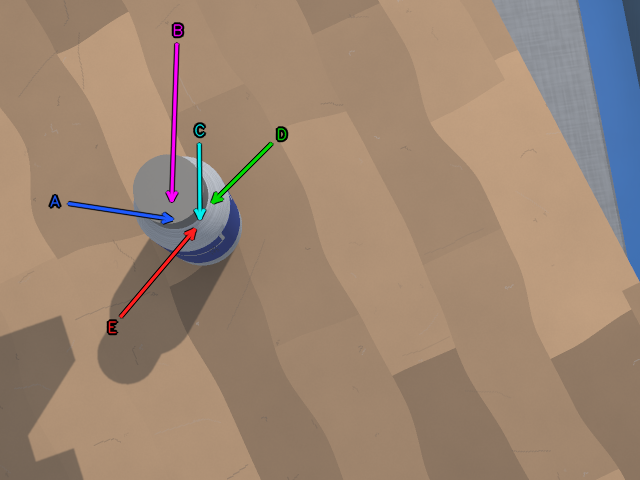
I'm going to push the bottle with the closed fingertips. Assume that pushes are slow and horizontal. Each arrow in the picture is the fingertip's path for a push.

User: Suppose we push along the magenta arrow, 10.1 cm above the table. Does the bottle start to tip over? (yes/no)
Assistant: yes
